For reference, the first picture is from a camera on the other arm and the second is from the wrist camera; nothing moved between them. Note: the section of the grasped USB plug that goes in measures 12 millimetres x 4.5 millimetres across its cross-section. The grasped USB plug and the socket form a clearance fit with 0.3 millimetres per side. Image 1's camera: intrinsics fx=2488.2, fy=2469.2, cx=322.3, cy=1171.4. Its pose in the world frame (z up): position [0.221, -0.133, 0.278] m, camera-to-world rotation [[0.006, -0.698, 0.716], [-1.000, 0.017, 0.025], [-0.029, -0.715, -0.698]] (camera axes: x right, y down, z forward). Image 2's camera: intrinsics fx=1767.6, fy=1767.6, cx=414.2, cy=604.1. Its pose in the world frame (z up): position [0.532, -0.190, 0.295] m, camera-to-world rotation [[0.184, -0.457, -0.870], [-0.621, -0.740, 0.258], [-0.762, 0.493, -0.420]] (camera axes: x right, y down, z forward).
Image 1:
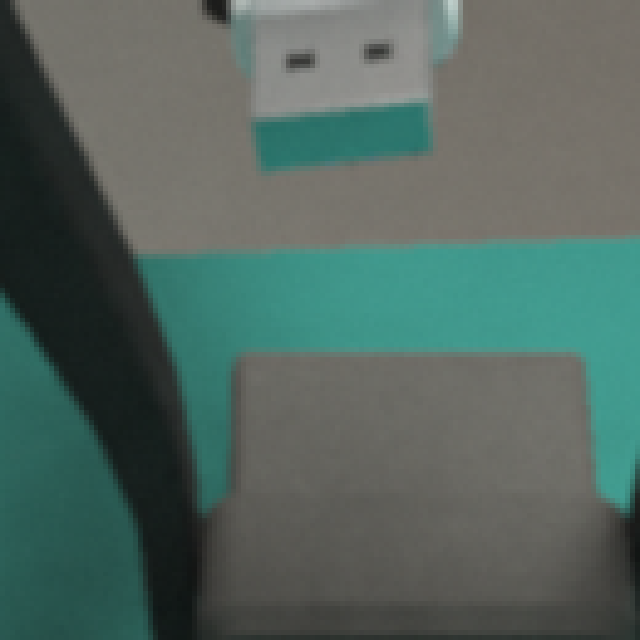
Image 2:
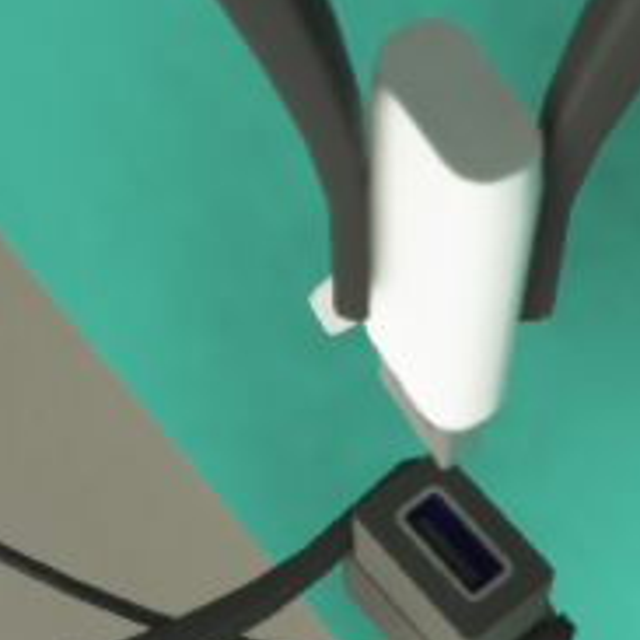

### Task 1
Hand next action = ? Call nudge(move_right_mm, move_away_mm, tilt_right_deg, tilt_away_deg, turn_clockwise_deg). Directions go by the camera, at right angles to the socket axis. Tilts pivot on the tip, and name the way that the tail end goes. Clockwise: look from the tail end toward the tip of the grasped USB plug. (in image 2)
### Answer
nudge(3.8, -1.5, -1, 1, -8)

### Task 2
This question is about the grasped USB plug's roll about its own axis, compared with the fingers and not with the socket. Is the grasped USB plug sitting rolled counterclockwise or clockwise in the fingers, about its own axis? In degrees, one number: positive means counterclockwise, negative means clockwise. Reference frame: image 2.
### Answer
+31.7
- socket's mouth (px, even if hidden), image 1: [406, 442]
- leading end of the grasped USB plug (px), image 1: [342, 136]
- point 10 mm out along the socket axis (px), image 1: [403, 338]
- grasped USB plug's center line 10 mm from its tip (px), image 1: [343, 50]
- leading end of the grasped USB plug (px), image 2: [429, 413]
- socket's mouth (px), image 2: [454, 542]
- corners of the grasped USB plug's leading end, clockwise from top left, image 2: [378, 376], [416, 355], [481, 449], [443, 471]
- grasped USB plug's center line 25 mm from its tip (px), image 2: [440, 284]
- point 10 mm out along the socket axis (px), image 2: [458, 508]
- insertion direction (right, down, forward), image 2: [-0.02, 0.35, 0.94]
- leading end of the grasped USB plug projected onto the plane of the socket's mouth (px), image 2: [421, 527]
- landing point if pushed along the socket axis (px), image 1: [344, 421]
